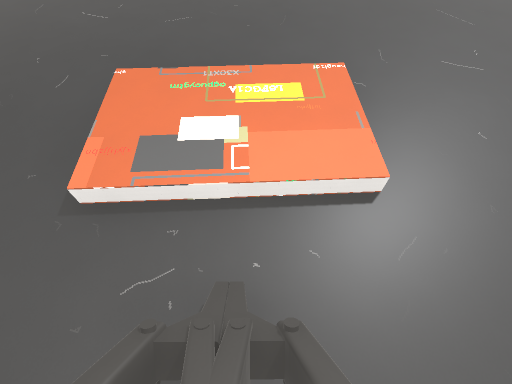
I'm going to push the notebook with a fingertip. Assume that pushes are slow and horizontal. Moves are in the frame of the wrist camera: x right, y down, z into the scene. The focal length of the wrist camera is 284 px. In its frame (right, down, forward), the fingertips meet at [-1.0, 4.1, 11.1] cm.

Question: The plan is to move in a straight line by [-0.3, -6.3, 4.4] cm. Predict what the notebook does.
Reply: It slides along with almost no turn.
